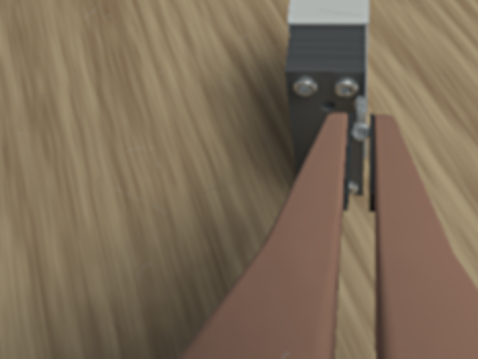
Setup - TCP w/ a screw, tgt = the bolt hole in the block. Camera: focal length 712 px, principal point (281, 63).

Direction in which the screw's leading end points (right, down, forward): [0.10, -0.25, 0.96]
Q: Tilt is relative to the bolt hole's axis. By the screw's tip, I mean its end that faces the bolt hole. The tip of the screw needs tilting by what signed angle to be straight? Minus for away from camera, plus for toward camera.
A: +32.9°
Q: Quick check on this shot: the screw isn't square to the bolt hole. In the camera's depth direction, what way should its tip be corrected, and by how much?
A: Toward the camera, 32.9°
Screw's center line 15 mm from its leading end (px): (360, 118)
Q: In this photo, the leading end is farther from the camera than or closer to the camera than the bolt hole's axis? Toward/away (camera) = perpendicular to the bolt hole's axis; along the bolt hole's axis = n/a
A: Closer
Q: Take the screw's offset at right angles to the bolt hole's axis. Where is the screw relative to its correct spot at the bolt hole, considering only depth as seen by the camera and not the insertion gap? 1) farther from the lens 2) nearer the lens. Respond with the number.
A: 2
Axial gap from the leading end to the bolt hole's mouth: 0.9 mm
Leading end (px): (359, 101)
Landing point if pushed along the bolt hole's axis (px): (359, 98)
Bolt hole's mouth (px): (328, 106)
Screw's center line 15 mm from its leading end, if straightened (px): (358, 143)
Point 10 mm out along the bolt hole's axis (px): (326, 133)
